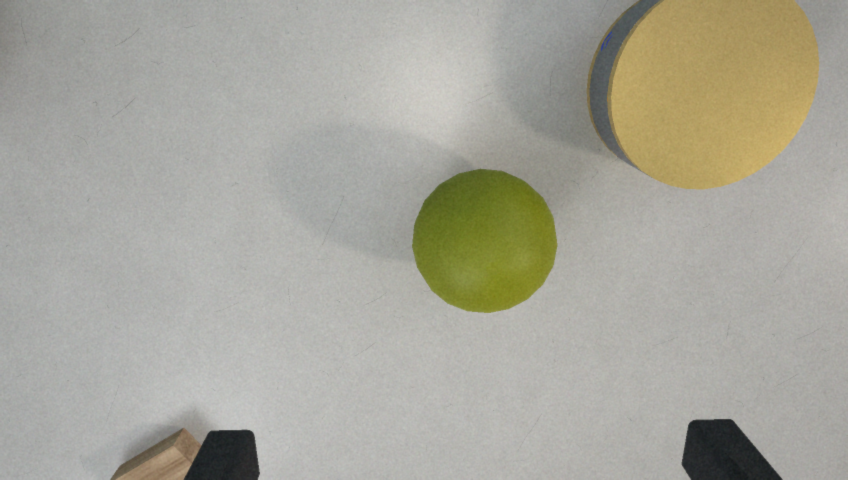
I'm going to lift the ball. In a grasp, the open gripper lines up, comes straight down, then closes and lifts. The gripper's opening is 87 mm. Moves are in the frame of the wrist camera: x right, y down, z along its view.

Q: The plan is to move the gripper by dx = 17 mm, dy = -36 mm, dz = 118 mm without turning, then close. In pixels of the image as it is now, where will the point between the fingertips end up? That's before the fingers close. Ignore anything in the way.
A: [488, 255]

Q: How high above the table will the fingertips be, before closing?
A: 54 mm

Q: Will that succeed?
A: No

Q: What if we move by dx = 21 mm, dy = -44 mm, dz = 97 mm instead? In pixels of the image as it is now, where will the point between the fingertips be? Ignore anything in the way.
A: [505, 235]

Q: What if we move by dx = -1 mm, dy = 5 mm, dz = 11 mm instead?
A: [464, 450]

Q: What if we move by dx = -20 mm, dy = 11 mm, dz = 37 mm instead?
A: [384, 439]
